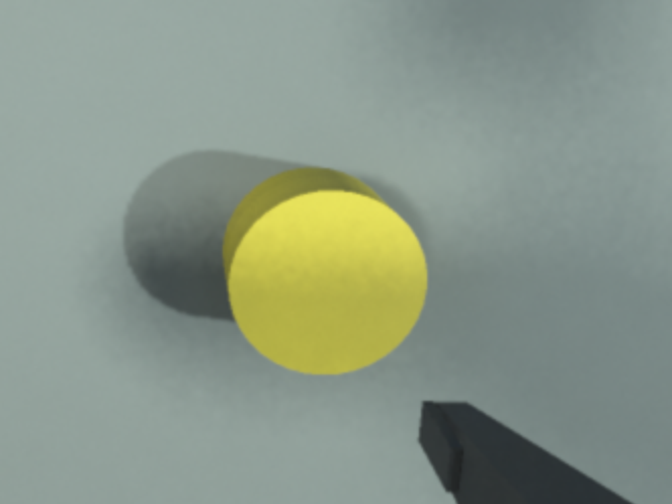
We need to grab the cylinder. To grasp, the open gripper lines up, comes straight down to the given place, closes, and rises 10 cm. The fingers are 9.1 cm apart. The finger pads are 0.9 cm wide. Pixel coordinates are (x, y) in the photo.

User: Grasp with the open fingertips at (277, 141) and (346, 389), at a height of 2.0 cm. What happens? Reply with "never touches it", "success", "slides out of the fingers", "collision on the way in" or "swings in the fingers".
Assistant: success
